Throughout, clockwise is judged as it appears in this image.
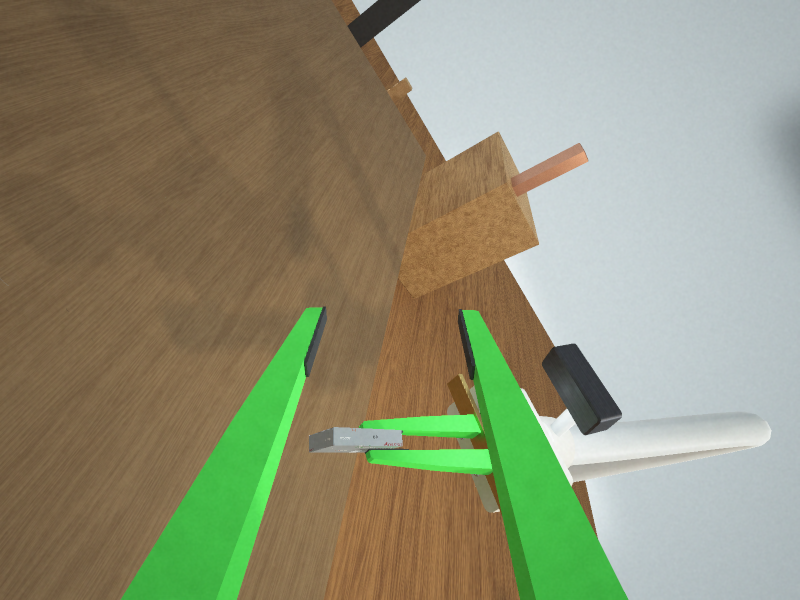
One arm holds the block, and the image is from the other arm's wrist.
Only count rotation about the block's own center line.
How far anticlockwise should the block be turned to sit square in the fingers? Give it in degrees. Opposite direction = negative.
+18
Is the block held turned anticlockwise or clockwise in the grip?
clockwise
